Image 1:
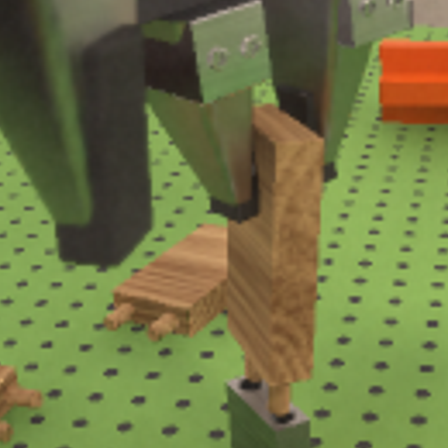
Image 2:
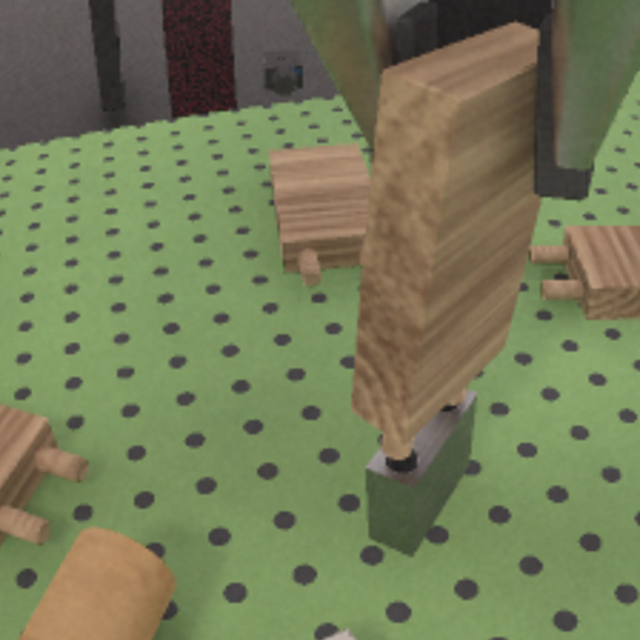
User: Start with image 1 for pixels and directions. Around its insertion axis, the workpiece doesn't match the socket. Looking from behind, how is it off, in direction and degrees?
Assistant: Clockwise by 9°

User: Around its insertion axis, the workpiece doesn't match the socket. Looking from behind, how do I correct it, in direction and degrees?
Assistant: Counter-clockwise by 9°

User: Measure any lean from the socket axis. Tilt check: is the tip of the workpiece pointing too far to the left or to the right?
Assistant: left

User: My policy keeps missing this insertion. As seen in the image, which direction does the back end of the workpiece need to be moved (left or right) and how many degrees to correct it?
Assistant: Left, 5 degrees

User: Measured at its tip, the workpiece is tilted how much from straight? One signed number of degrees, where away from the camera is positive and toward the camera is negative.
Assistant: -3°

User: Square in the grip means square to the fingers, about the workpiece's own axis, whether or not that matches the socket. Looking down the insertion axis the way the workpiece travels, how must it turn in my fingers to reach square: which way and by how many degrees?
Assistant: Counterclockwise, 19 degrees

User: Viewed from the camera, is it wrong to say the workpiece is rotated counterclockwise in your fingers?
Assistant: Yes
